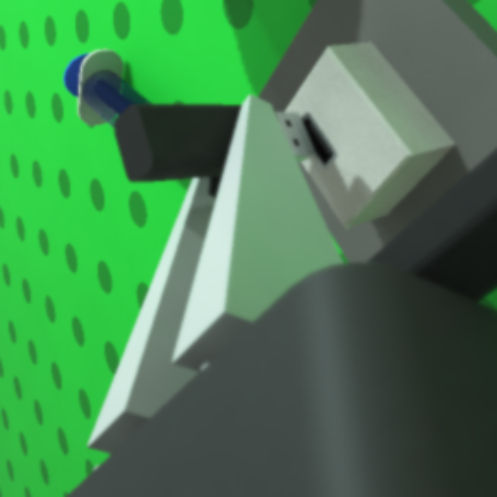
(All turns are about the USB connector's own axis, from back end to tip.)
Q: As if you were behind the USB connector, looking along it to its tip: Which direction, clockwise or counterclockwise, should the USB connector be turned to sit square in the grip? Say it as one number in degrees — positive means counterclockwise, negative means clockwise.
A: +13
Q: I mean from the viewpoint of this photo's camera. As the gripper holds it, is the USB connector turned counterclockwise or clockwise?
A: Clockwise
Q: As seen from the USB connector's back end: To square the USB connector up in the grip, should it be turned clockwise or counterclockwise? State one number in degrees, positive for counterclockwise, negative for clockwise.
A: +13
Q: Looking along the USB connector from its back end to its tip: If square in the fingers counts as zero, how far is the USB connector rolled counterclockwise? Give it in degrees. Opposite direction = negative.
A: -13
